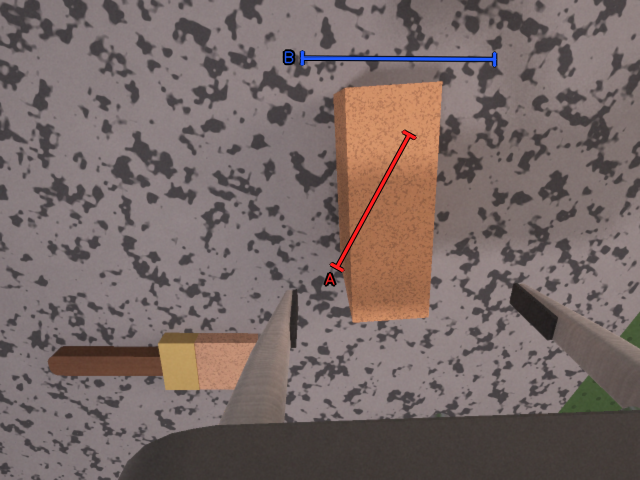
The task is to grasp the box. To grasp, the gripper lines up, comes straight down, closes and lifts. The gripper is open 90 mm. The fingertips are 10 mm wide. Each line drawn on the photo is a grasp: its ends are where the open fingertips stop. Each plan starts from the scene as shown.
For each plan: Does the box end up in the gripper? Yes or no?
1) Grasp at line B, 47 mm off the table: No
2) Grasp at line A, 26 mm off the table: No
